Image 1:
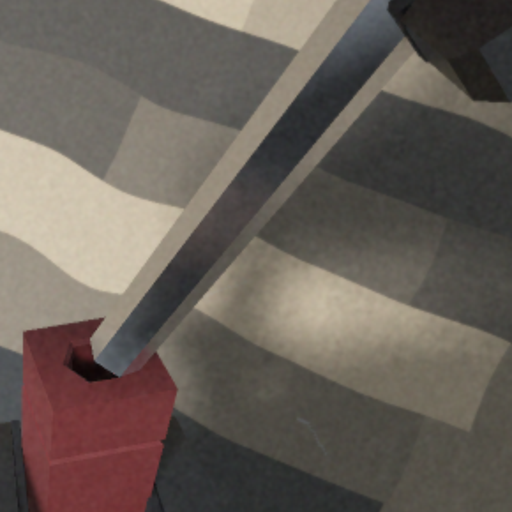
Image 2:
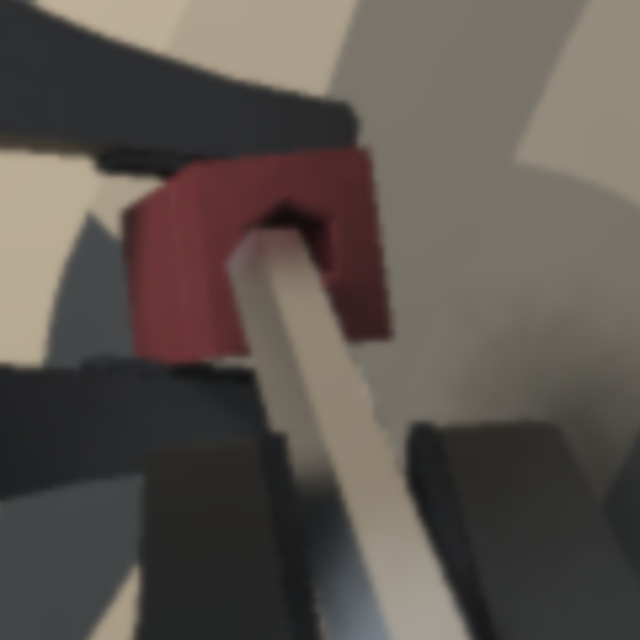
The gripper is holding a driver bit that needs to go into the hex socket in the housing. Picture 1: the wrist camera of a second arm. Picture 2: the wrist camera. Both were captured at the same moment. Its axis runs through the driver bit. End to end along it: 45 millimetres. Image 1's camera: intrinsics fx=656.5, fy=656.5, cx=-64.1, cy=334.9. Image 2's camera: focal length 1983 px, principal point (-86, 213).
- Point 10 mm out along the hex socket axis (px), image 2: (347, 233)
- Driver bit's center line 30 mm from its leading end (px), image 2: (361, 525)
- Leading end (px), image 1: (113, 356)
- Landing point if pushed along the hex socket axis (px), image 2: (263, 267)
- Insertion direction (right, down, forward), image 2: [-0.04, 0.10, 0.99]
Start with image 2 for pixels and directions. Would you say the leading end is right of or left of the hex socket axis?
Left
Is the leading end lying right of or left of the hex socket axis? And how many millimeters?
Left, 1.5 mm
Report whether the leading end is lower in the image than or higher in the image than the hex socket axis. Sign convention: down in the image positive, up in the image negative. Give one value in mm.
0.8
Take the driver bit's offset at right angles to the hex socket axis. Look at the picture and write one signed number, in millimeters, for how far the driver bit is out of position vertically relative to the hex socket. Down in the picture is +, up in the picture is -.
+0.8 mm
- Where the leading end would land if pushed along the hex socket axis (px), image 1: (110, 371)
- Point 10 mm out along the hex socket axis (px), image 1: (108, 256)
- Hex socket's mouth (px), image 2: (293, 251)
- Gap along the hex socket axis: 1.6 mm
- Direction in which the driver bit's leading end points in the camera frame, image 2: [0.07, -0.26, 0.96]
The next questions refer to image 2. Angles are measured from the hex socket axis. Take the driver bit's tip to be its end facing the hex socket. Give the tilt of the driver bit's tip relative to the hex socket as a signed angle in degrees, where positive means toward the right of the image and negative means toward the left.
+6.5°
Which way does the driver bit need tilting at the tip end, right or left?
Left
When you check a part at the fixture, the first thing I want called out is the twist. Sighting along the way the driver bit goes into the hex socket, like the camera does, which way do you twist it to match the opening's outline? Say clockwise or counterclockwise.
clockwise
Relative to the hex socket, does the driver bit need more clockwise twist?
Yes.
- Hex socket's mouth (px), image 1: (96, 358)
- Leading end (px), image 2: (270, 264)
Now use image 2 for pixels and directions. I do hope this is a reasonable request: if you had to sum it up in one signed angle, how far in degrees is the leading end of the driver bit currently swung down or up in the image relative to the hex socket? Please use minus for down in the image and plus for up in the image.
+20.8°
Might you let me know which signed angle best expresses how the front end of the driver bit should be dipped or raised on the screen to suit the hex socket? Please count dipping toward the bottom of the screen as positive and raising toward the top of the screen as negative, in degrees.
+20.8°
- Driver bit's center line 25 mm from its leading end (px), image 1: (364, 38)
